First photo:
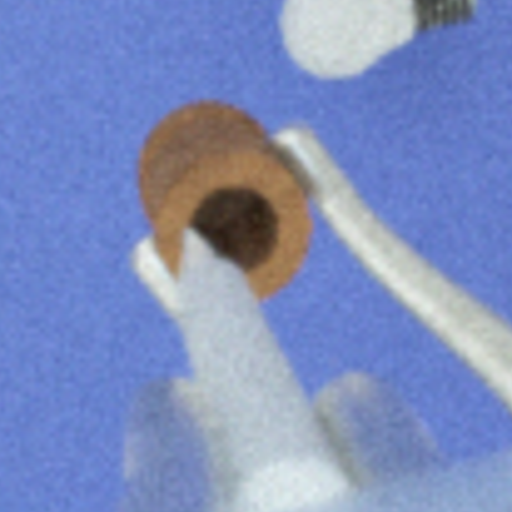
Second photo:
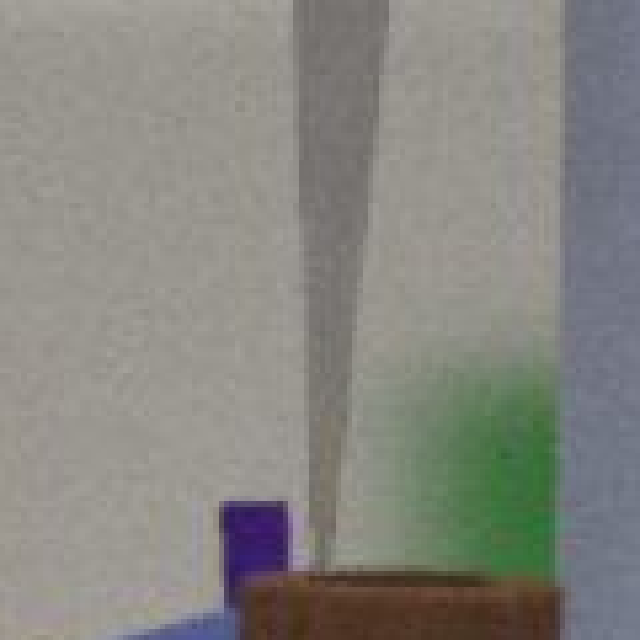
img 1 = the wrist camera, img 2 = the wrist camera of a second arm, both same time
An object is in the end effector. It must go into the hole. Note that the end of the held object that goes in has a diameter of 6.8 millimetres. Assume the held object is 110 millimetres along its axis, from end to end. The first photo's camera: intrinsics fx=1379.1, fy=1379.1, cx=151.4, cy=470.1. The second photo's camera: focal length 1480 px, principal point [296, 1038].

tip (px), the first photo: [187, 232]
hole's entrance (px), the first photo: [234, 231]
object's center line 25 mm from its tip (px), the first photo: [201, 268]
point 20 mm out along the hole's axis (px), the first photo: [247, 260]
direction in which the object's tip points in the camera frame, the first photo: [-0.05, -0.35, 0.94]
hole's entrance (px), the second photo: [401, 579]
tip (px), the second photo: [321, 572]
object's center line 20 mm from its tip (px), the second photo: [332, 261]
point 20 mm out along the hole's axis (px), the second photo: [413, 258]
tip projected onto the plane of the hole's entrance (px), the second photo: [321, 574]
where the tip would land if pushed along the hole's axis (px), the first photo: [187, 232]
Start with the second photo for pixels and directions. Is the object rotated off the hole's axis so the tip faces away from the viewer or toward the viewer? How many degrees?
0°
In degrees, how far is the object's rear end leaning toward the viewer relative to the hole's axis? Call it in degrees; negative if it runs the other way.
0
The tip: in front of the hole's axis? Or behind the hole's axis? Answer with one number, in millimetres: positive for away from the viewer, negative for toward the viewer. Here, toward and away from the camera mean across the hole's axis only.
+3.6
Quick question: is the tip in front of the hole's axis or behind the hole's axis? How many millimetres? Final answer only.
3.6 mm behind
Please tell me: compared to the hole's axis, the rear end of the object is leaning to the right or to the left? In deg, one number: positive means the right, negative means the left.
+1
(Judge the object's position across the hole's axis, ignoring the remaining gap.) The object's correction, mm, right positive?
5.7 mm
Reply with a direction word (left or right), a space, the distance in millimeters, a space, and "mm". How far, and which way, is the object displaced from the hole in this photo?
left 5.7 mm
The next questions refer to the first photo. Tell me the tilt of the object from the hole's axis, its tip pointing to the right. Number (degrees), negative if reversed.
-1
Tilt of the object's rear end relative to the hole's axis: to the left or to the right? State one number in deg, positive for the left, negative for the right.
-1
